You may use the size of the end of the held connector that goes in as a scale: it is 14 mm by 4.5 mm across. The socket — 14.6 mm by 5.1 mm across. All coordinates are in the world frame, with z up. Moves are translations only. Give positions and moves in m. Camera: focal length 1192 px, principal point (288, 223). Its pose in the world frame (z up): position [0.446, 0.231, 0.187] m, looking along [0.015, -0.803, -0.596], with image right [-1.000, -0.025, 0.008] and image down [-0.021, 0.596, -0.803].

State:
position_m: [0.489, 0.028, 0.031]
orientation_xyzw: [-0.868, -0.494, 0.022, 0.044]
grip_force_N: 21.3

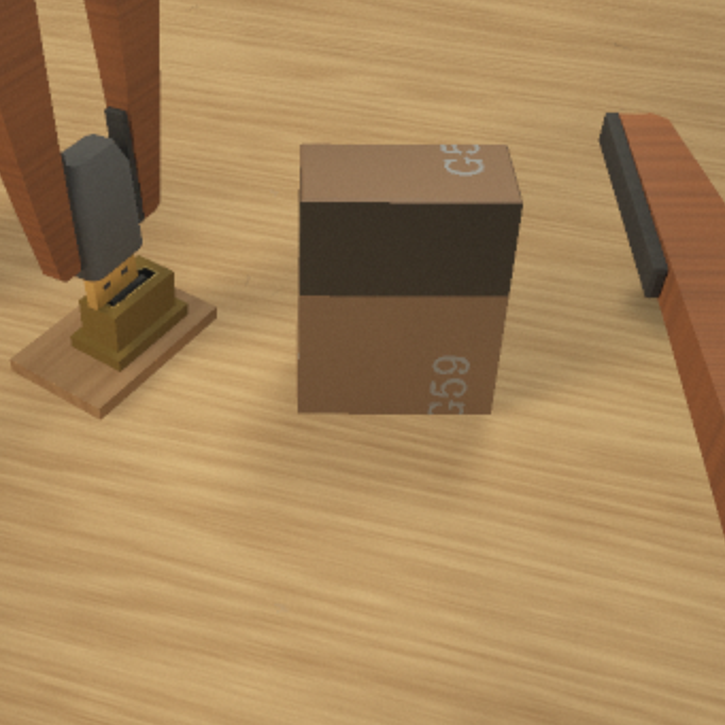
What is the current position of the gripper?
[0.489, 0.028, 0.031]
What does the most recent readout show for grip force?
21.3 N
